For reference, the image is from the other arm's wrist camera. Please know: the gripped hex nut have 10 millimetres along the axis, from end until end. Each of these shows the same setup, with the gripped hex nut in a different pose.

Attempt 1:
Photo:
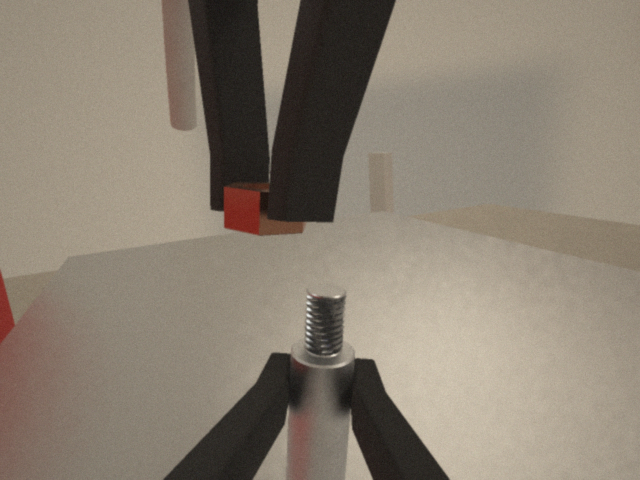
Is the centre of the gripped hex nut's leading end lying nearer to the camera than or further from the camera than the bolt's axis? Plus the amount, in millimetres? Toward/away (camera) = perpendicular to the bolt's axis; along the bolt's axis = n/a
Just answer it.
Nearer, 8.9 mm
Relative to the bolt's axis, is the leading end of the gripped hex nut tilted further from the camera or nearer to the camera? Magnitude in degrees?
0 degrees
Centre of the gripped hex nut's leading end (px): (267, 226)
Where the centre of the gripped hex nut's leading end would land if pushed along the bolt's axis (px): (265, 299)
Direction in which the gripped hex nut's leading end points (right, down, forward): [-0.05, 0.97, 0.23]
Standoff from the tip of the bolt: 19.8 mm

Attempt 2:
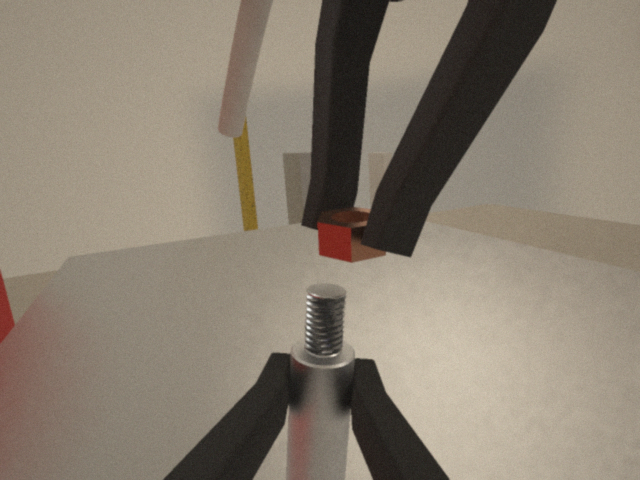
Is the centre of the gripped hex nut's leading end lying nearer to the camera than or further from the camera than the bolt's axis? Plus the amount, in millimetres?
Further, 7.3 mm
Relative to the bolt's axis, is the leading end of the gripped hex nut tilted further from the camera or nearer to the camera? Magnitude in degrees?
Further, 6 degrees
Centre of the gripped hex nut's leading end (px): (352, 249)
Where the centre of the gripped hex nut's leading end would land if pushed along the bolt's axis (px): (350, 283)
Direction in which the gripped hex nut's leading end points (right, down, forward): [0.04, 0.94, 0.33]
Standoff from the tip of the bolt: 10.7 mm

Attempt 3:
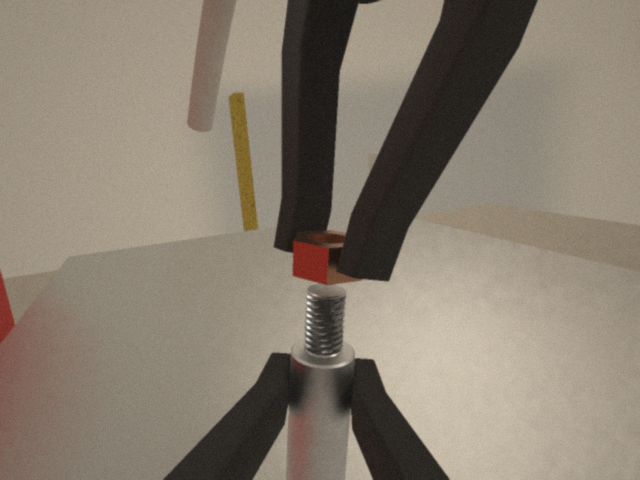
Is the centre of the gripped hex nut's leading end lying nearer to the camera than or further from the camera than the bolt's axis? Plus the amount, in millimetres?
0.0 mm
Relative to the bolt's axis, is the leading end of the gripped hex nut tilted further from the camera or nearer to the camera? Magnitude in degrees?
0 degrees
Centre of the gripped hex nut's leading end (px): (327, 272)
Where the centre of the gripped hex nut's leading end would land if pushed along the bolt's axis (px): (326, 289)
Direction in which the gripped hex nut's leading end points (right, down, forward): [-0.05, 0.97, 0.23]
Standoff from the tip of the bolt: 5.2 mm

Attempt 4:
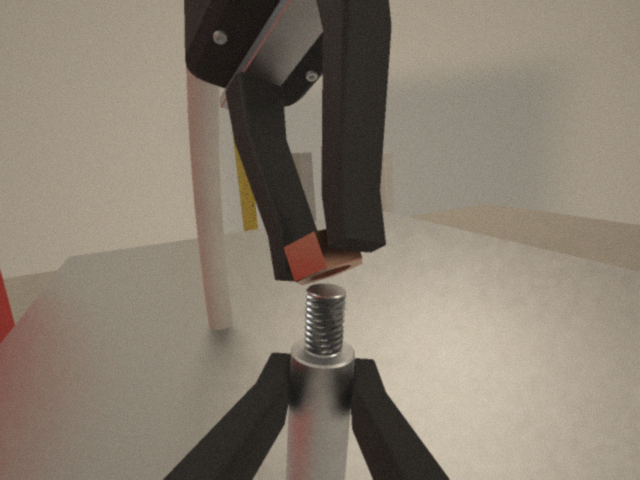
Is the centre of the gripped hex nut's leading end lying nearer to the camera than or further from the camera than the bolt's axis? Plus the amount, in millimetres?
Nearer, 2.4 mm
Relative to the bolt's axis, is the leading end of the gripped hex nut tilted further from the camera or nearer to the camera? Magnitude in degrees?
Nearer, 26 degrees
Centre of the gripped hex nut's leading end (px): (330, 272)
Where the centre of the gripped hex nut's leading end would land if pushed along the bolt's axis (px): (329, 292)
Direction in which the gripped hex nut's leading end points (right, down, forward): [0.33, 0.92, -0.21]
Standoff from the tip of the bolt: 5.9 mm

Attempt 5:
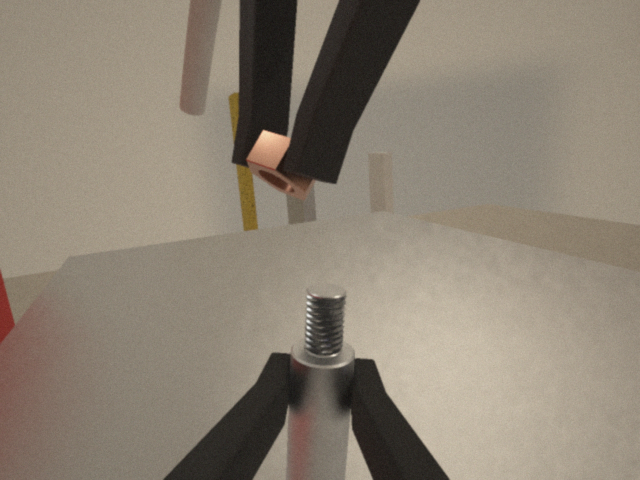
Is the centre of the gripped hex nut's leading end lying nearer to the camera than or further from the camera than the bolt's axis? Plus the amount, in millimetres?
Further, 10.5 mm
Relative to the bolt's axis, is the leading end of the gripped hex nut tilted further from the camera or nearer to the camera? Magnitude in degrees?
Nearer, 22 degrees
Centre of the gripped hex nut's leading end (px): (276, 181)
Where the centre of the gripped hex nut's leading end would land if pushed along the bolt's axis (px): (273, 275)
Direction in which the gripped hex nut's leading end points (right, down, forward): [-0.47, 0.87, -0.15]
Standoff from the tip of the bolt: 29.4 mm

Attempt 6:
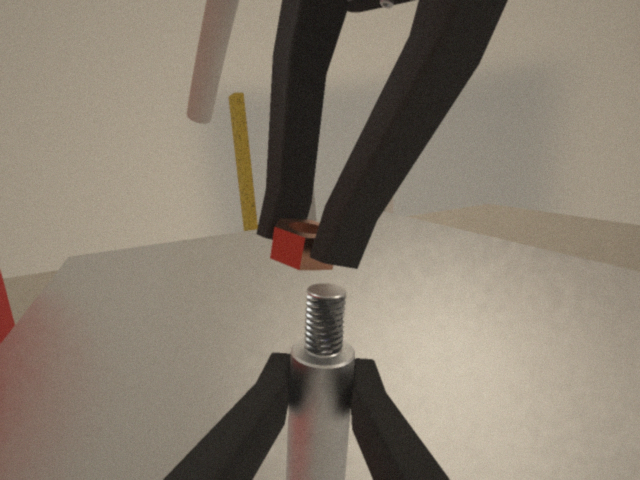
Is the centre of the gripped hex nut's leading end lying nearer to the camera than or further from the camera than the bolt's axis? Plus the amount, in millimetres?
Further, 11.8 mm
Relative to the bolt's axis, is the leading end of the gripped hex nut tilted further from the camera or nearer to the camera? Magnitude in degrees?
Further, 3 degrees
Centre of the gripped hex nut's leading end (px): (302, 258)
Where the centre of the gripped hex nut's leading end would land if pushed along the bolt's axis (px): (302, 275)
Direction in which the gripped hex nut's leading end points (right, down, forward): [-0.17, 0.94, 0.28]
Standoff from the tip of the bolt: 5.5 mm

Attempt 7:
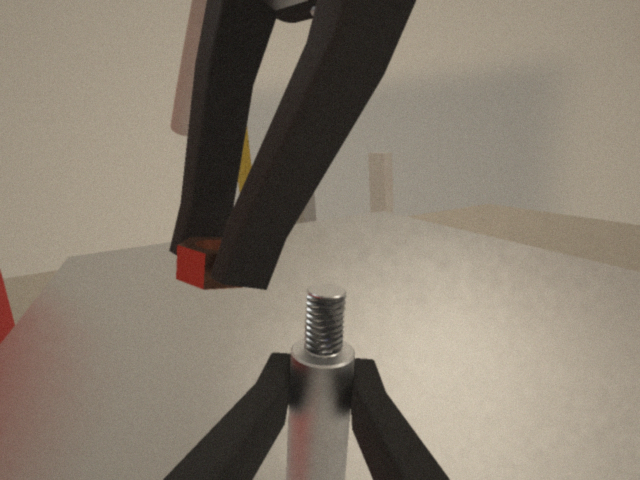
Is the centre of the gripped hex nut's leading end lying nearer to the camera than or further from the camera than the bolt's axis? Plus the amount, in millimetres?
Further, 6.2 mm
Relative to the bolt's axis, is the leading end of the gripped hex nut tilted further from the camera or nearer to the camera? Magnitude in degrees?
Nearer, 1 degree
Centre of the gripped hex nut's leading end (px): (215, 278)
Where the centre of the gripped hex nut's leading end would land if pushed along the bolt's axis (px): (215, 281)
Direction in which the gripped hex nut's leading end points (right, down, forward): [-0.11, 0.97, 0.21]
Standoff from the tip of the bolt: 0.9 mm

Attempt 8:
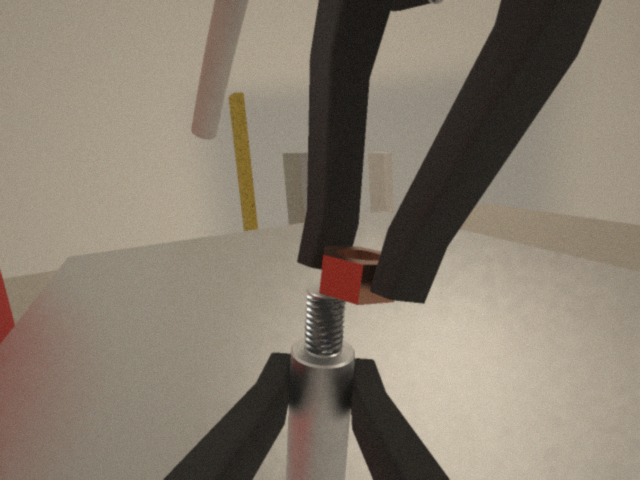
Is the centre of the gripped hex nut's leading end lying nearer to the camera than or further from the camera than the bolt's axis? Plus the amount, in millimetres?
Nearer, 8.6 mm
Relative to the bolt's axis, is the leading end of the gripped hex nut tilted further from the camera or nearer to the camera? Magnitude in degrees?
Nearer, 3 degrees
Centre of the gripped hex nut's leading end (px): (355, 291)
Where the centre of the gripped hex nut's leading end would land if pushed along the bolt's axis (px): (354, 302)
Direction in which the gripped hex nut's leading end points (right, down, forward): [-0.11, 0.98, 0.18]
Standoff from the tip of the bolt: 3.2 mm
